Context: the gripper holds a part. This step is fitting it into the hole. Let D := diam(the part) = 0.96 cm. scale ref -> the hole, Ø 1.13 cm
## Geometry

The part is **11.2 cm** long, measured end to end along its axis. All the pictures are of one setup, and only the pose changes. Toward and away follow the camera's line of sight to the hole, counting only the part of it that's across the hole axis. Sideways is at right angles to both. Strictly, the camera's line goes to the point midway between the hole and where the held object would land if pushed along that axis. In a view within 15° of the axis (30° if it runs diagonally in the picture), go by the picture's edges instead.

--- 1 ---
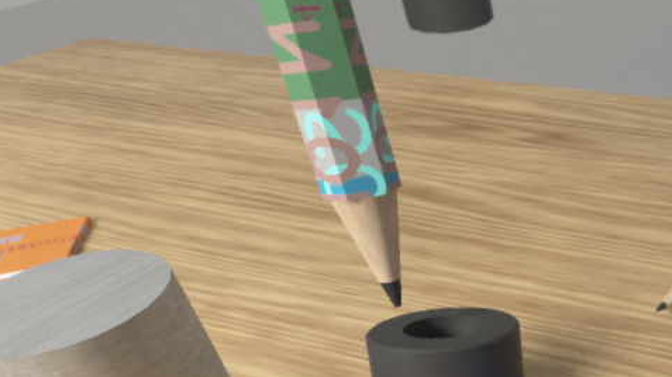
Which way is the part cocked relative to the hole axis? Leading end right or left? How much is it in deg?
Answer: right, 8 deg
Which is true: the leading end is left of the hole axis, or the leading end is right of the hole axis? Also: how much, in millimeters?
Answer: left, 5.7 mm
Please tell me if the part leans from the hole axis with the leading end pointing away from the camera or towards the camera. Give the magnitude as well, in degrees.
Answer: away, 3 deg
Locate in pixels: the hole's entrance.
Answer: (444, 326)
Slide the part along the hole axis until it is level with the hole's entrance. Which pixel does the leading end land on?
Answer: (401, 330)
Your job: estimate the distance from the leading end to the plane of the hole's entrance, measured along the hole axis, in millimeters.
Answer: 3.5 mm

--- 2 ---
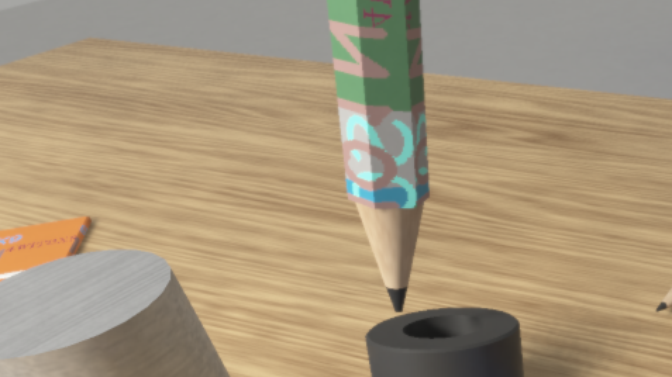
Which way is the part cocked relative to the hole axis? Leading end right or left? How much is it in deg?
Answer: left, 3 deg
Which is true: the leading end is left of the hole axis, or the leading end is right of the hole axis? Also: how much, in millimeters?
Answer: left, 5.7 mm
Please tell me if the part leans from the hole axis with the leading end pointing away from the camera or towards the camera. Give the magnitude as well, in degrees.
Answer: away, 10 deg
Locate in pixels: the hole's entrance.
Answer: (444, 326)
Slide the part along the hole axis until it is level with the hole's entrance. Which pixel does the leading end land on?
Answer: (402, 334)
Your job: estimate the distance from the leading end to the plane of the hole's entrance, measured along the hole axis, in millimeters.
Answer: 3.4 mm

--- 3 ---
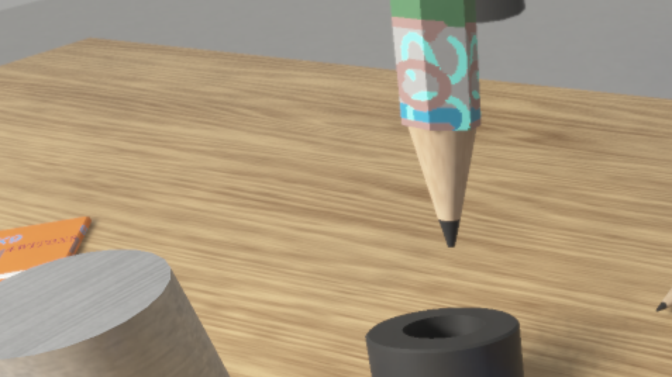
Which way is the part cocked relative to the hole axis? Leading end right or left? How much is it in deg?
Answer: left, 2 deg
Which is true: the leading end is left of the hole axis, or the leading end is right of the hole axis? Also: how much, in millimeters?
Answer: right, 2.2 mm
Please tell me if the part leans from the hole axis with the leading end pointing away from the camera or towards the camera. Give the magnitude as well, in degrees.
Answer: away, 7 deg
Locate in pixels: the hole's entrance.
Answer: (444, 326)
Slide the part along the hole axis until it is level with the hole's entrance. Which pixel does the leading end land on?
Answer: (461, 330)
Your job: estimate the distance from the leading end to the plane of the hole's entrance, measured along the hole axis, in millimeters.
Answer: 11.9 mm

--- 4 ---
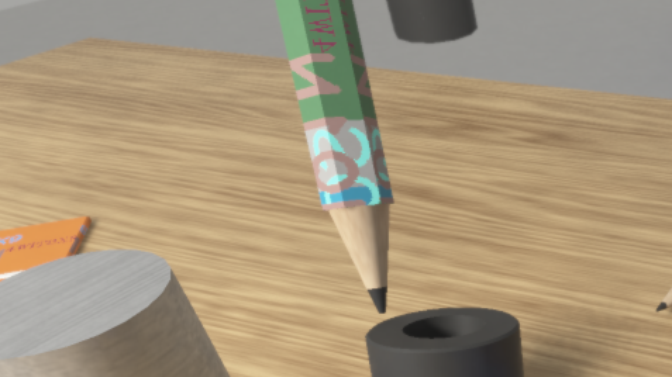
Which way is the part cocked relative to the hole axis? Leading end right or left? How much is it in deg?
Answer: right, 4 deg
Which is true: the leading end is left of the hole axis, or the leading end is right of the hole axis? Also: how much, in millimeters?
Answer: left, 8.1 mm
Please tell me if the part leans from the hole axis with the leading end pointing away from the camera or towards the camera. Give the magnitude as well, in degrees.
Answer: towards, 9 deg
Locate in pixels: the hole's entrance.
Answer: (444, 326)
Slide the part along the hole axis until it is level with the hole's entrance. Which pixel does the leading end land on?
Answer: (382, 314)
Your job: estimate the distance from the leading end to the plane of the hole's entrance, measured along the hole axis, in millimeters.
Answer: 0.2 mm

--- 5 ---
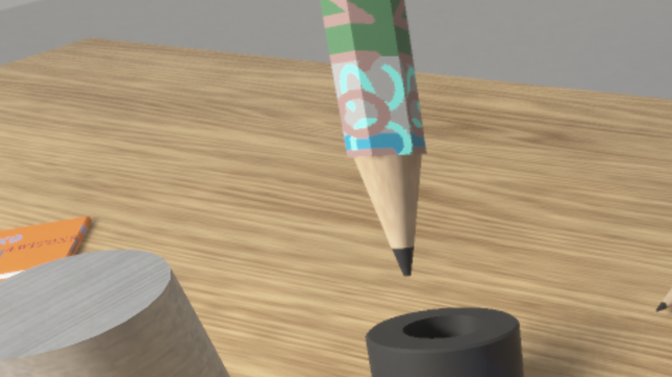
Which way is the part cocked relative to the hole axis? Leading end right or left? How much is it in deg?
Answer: right, 1 deg
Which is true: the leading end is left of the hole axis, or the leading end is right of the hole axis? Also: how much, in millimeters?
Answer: left, 4.0 mm
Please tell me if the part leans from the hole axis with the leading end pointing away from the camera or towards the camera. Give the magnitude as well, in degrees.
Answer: towards, 4 deg
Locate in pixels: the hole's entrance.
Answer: (444, 326)
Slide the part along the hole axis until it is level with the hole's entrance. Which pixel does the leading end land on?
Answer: (415, 332)
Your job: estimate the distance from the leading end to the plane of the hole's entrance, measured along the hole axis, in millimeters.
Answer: 8.0 mm

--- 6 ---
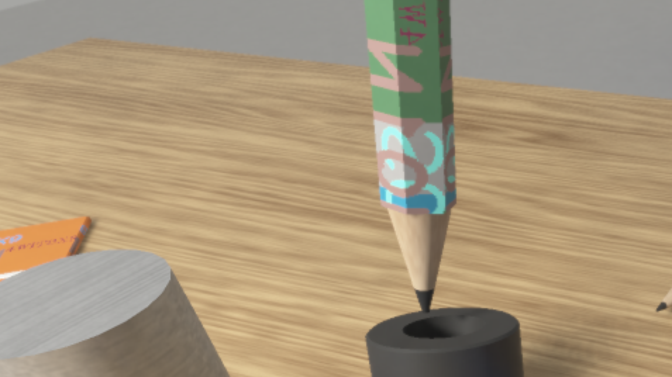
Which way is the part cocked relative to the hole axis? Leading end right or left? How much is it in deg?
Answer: left, 4 deg
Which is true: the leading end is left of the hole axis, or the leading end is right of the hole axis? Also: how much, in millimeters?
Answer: left, 2.3 mm
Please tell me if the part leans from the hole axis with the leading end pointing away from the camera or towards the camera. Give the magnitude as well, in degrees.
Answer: away, 9 deg
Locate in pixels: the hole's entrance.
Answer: (444, 326)
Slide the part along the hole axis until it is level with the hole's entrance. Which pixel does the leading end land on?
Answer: (427, 323)
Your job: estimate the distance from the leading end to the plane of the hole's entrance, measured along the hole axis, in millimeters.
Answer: 1.8 mm
